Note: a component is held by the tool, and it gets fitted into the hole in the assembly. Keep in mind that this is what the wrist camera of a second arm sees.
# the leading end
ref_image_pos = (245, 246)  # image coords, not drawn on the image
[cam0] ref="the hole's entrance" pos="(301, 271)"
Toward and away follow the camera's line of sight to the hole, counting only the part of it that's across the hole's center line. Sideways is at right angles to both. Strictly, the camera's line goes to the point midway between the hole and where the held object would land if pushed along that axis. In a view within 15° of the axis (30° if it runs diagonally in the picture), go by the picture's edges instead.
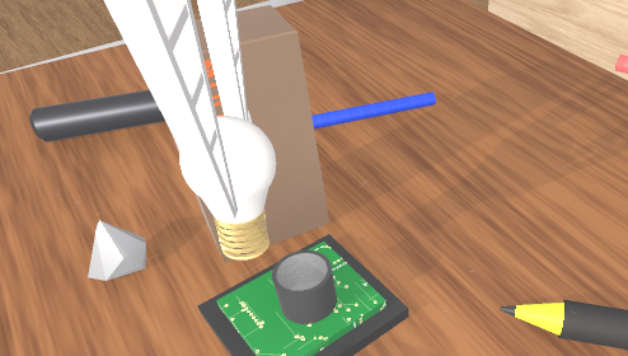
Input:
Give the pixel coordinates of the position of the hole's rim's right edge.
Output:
(326, 264)

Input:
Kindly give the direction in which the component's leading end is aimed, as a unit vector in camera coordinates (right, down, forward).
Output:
[-0.07, 0.78, 0.62]

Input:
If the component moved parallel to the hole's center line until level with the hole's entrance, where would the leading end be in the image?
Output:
(252, 266)

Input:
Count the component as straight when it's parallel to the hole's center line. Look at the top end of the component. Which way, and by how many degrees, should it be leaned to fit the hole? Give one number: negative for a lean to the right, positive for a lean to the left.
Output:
+5°

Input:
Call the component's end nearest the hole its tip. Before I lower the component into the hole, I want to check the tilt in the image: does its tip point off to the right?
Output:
No

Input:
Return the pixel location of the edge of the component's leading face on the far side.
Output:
(242, 233)

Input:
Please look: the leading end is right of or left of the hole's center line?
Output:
left

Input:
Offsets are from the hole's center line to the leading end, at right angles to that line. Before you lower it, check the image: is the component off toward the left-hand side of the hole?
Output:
Yes

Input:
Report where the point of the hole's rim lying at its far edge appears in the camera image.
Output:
(296, 254)

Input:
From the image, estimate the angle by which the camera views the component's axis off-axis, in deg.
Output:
51°

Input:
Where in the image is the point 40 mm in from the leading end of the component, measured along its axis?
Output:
(222, 124)

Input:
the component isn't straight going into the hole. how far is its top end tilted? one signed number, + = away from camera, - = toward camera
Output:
+4°

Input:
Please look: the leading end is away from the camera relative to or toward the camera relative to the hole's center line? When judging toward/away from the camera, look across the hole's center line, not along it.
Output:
away

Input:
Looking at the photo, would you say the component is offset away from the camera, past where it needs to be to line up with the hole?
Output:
Yes

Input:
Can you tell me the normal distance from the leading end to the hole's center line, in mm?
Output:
15.6 mm
